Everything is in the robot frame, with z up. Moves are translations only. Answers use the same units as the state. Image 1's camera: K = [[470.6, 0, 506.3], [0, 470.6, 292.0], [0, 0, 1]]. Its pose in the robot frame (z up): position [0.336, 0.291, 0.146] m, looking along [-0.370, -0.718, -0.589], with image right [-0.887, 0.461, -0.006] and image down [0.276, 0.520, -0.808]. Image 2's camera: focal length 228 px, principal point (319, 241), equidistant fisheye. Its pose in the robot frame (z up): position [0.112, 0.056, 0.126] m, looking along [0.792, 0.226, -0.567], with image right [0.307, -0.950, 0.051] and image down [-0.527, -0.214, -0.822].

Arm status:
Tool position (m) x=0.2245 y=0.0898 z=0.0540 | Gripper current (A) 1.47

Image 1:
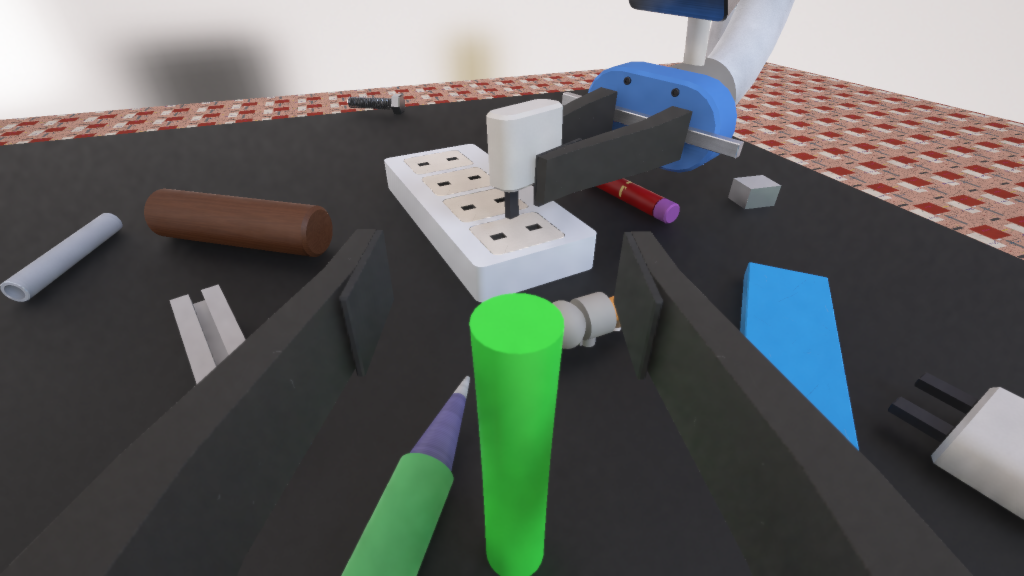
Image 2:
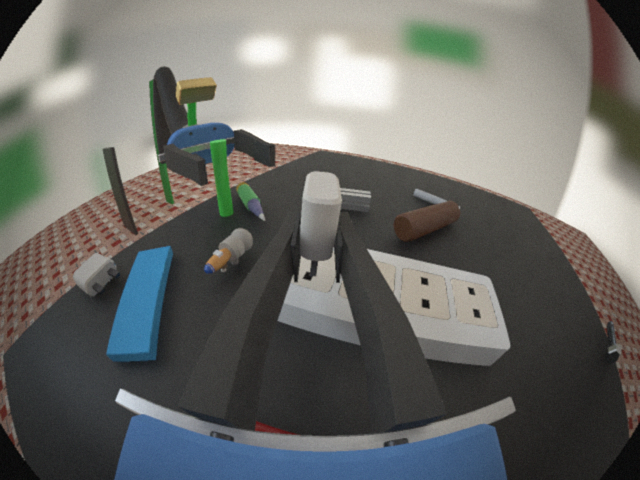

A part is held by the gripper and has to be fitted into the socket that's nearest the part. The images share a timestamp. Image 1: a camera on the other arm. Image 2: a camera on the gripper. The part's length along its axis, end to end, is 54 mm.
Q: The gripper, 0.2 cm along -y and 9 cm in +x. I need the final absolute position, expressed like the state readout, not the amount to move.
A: x=0.3145 y=0.0878 z=0.0540
